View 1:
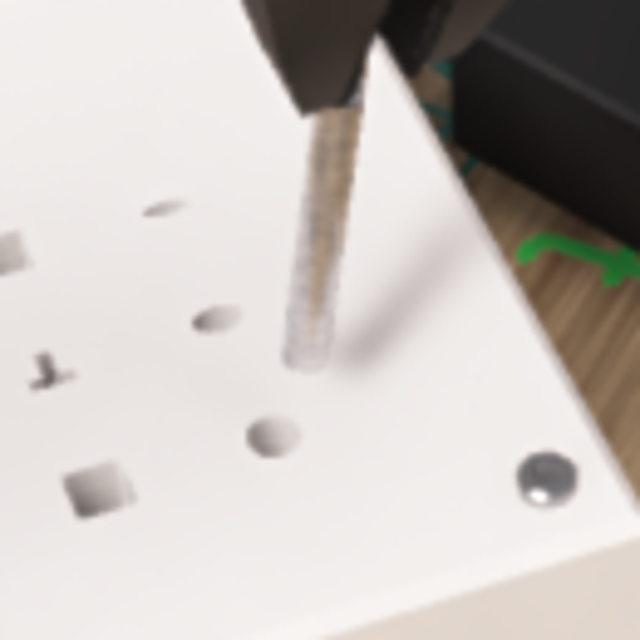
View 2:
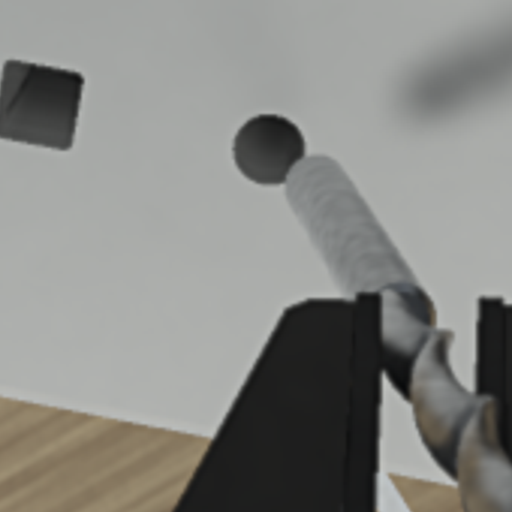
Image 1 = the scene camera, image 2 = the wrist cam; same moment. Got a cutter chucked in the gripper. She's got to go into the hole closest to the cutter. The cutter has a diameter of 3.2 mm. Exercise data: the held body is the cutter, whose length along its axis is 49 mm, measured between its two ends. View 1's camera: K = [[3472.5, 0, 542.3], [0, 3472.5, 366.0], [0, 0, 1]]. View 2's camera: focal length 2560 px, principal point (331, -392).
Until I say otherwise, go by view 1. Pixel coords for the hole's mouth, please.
(273, 436)
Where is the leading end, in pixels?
(303, 362)
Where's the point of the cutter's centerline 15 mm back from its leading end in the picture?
(328, 181)
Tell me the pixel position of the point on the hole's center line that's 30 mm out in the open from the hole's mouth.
(246, 117)
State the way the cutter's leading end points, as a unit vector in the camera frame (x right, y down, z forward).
[-0.15, 0.77, 0.62]
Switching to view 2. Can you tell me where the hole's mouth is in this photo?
(269, 149)
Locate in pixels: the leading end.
(315, 185)
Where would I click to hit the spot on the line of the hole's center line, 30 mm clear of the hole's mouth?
(216, 378)
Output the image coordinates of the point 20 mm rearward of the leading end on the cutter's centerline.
(390, 307)
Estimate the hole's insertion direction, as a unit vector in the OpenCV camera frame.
[0.05, -0.10, 0.99]
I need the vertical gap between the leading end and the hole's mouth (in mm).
5.8
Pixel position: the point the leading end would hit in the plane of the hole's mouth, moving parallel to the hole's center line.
(321, 149)
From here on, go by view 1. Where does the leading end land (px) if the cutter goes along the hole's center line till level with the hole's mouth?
(307, 419)
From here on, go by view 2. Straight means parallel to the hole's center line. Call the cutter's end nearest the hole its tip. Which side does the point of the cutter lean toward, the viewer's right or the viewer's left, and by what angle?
The viewer's left, 11°
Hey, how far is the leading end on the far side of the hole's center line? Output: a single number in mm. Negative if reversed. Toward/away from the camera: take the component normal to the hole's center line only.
-0.6
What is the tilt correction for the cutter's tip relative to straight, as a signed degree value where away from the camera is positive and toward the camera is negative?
-6°
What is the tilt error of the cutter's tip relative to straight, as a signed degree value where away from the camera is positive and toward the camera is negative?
+6°
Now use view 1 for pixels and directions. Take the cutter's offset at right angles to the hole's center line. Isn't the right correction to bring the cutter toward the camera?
Yes
